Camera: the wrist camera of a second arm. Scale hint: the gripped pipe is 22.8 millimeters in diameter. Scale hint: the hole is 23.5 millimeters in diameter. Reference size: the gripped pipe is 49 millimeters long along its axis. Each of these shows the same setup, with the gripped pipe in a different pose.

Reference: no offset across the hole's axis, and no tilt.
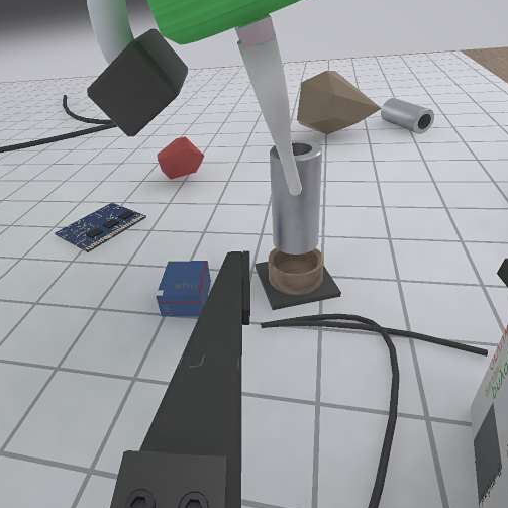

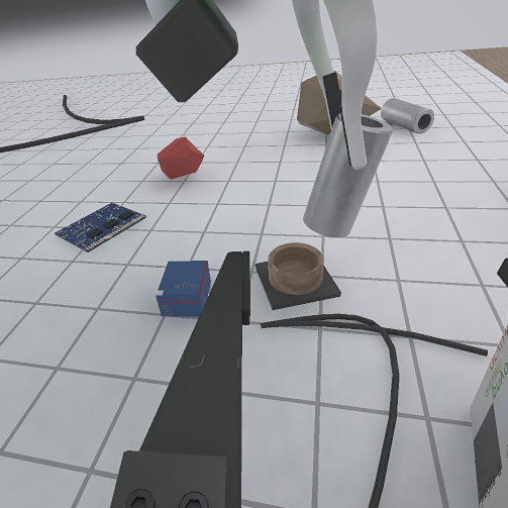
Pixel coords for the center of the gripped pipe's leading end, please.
[326, 224]
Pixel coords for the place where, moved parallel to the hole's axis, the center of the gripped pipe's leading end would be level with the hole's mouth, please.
[324, 264]

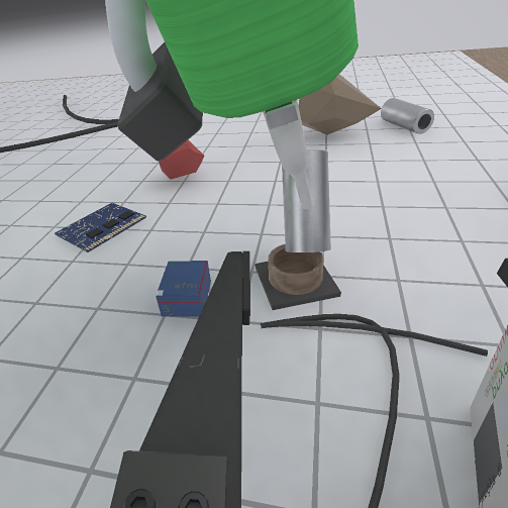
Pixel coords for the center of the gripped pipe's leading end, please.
[308, 250]
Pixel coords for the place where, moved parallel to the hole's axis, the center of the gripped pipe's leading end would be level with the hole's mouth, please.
[307, 259]
